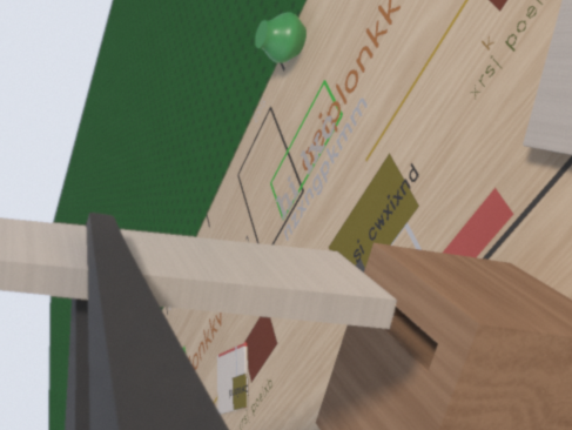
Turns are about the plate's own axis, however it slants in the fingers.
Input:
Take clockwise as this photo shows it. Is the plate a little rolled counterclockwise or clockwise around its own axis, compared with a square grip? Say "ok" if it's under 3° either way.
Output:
Counterclockwise

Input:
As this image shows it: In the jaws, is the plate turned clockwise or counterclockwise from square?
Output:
Counterclockwise

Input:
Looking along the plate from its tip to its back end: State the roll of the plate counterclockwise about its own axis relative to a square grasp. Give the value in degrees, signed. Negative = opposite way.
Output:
-15.6

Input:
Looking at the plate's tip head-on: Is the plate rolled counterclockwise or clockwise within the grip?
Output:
Clockwise
